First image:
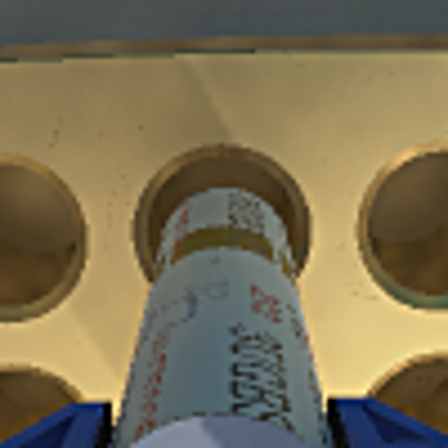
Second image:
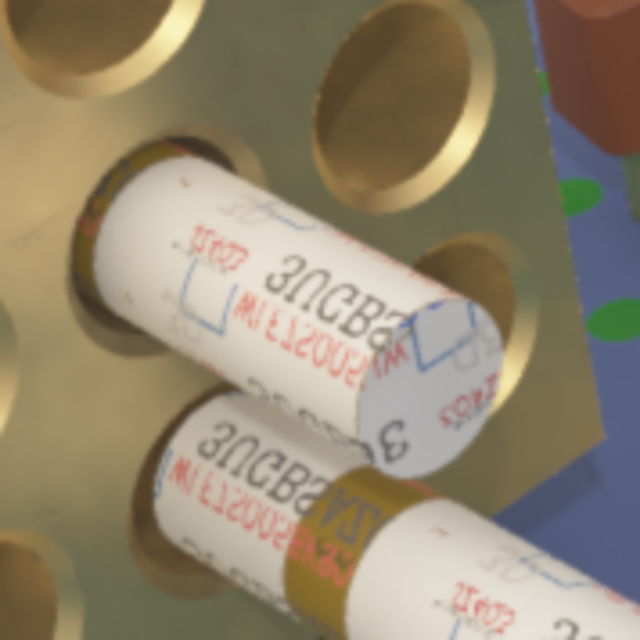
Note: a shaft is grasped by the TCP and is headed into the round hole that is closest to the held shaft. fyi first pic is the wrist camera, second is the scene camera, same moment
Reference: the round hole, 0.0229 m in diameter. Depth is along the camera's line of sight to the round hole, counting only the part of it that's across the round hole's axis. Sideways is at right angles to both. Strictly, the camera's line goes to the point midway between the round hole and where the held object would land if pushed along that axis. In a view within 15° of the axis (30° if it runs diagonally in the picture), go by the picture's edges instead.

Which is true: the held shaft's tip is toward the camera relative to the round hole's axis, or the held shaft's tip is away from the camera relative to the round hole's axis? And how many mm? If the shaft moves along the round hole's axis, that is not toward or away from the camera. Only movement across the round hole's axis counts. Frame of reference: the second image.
toward, 2.2 mm
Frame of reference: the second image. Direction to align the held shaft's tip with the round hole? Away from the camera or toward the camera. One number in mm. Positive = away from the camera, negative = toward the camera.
+2.2
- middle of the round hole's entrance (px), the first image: [222, 233]
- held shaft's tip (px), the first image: [224, 250]
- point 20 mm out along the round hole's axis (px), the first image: [224, 270]
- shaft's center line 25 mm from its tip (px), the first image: [223, 302]
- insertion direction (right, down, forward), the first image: [0.00, -0.25, 0.97]
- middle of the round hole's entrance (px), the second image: [227, 486]
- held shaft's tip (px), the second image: [223, 471]
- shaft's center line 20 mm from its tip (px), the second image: [334, 536]
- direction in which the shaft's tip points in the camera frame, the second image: [-0.73, -0.20, 0.66]
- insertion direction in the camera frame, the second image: [-0.71, -0.21, 0.67]
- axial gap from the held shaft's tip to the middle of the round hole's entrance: 0.3 mm
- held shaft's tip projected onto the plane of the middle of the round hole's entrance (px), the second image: [221, 469]
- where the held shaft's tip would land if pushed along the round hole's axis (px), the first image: [224, 249]
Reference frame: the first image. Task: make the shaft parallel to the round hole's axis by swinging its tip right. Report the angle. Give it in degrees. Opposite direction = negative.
-1
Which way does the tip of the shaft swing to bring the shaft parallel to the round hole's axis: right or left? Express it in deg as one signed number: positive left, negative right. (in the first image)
+1
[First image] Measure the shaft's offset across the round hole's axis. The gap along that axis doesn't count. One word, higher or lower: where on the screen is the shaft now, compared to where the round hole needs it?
lower
